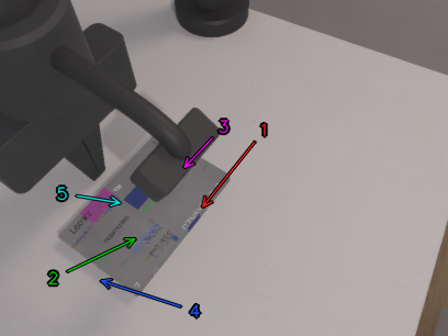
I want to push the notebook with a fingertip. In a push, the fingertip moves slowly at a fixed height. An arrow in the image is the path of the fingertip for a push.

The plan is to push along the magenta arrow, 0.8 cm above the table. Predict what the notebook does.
It slides along with almost no turn.
